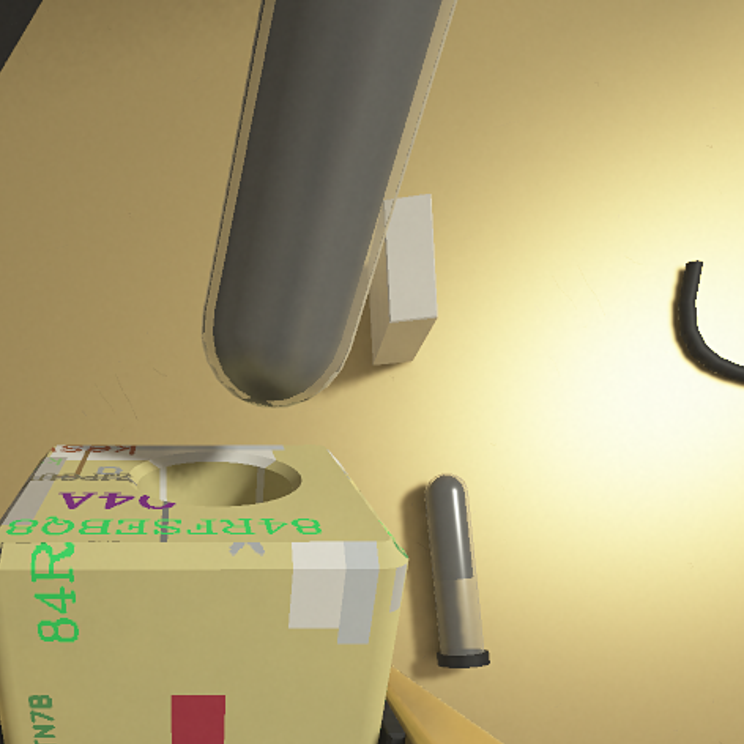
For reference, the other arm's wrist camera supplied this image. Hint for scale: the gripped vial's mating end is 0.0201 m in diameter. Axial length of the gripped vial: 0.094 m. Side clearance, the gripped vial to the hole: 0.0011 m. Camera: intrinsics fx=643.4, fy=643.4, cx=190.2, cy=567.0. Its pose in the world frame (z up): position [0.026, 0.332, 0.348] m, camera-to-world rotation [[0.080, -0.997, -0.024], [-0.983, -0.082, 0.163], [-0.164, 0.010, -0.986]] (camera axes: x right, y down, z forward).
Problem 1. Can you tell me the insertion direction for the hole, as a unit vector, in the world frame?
[-0.90, 0.00, -0.43]
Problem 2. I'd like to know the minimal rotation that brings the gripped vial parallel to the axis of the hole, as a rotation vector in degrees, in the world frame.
[-5, 2, 10]
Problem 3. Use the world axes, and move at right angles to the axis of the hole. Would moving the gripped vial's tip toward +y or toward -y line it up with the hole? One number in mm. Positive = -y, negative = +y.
-6
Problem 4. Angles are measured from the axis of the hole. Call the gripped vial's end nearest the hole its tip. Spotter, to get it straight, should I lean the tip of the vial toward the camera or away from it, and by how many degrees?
Toward the camera, 3°
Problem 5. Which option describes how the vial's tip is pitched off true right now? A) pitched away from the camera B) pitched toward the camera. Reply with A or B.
A
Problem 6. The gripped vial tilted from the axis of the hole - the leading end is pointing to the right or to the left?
Left
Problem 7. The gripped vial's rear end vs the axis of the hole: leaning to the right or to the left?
Right
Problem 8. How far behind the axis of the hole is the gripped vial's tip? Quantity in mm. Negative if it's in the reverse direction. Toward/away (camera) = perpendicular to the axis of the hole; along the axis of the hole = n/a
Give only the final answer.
+2
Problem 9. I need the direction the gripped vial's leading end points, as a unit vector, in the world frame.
[-0.87, 0.19, -0.45]
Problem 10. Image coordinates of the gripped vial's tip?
(258, 402)
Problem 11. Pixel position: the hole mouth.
(214, 475)
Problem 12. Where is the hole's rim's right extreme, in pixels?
(292, 477)
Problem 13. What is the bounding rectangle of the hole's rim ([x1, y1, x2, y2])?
[137, 453, 292, 502]
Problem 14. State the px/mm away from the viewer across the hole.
2.2
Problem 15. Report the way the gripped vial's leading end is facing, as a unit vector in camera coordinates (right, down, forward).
[-0.19, 0.85, 0.49]
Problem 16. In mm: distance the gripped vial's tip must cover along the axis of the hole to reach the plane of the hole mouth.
10 mm
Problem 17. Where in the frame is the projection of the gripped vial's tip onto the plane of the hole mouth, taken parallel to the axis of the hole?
(255, 471)
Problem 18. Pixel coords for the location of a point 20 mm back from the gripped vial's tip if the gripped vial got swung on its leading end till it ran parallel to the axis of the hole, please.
(266, 241)
